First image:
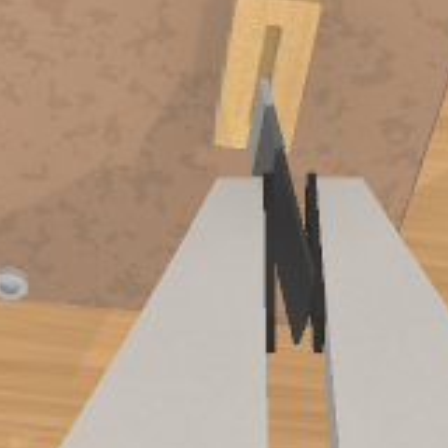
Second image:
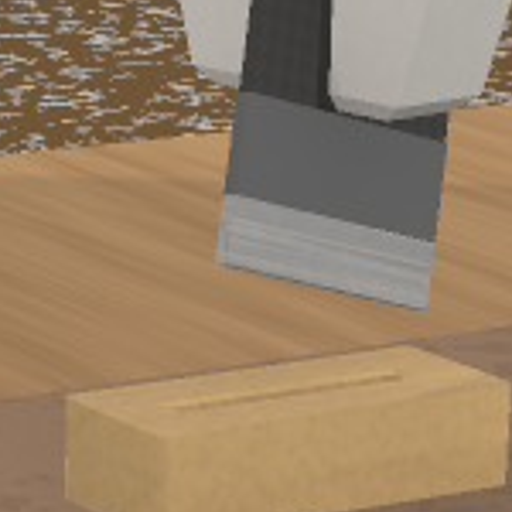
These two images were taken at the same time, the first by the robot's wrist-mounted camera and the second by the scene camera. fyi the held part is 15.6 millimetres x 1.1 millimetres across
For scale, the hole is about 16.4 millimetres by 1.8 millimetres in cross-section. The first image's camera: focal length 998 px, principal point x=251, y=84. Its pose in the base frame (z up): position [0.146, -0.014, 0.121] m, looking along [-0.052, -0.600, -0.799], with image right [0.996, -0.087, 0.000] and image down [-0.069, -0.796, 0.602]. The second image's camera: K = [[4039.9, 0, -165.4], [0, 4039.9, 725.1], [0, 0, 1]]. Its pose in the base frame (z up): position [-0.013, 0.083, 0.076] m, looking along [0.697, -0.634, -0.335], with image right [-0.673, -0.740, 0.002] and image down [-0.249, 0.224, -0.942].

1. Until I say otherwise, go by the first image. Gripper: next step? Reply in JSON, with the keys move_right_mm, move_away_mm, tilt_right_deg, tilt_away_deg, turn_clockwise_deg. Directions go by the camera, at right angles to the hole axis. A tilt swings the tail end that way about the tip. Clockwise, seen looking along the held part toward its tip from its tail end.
{"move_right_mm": 1.2, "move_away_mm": -1.1, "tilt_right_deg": -11, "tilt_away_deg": -19, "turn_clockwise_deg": 4}

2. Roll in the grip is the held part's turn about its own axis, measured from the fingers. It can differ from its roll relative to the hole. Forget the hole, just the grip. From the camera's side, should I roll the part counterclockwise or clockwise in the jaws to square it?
counterclockwise

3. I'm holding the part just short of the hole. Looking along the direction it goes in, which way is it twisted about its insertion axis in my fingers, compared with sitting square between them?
Clockwise
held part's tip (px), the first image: x=256, y=114
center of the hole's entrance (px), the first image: x=265, y=78
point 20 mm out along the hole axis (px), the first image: x=266, y=180
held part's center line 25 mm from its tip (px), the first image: x=300, y=294
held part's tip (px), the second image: x=322, y=287
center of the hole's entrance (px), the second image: x=290, y=389
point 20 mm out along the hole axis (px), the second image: x=304, y=52
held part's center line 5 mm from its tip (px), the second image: x=333, y=203
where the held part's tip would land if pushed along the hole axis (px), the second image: x=317, y=391
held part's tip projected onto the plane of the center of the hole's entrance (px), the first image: x=256, y=84

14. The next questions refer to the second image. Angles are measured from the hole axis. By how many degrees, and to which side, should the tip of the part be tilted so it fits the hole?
5° to the right

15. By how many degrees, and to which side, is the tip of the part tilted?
5° to the left
